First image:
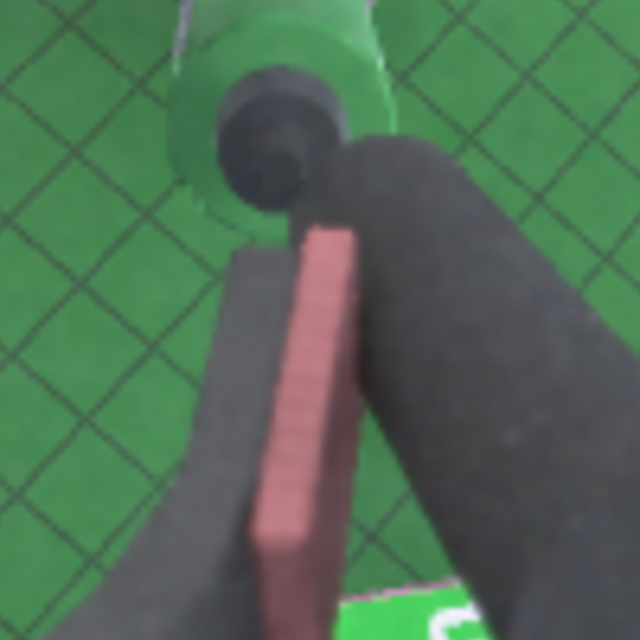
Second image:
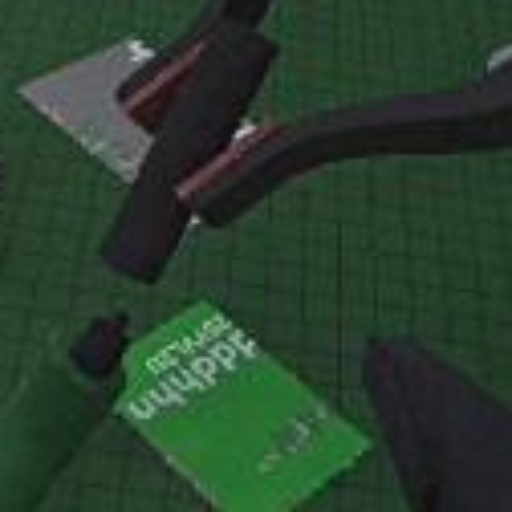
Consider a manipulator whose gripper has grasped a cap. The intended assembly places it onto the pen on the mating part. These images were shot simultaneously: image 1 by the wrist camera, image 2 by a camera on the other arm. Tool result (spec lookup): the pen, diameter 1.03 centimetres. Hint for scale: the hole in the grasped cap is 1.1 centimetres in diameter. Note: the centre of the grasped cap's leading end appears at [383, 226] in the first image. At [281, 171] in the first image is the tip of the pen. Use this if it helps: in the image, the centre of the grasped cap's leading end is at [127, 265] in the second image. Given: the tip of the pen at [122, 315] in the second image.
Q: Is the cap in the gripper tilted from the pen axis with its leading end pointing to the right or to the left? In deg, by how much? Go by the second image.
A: 7 deg right

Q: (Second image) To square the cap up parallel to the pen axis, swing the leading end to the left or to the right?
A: left

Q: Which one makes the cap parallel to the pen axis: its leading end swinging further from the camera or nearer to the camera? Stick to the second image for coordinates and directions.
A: further

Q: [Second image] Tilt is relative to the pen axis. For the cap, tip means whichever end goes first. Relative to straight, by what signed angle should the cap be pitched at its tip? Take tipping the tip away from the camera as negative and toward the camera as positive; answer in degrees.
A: -7°

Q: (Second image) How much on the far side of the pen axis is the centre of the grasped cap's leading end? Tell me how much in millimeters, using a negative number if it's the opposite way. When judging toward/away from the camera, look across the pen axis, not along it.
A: 5.2

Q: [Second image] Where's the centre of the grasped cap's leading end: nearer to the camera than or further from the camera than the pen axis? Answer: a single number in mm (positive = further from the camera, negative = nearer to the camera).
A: 5.2
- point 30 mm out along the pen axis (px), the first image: [281, 311]
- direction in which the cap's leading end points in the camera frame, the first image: [-0.29, -0.33, 0.90]
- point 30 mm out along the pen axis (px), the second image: [205, 198]
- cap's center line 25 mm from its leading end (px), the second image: [184, 155]
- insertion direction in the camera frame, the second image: [-0.50, 0.73, 0.47]
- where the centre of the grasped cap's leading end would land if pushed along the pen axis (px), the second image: [110, 291]
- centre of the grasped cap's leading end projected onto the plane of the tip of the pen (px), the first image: [378, 199]
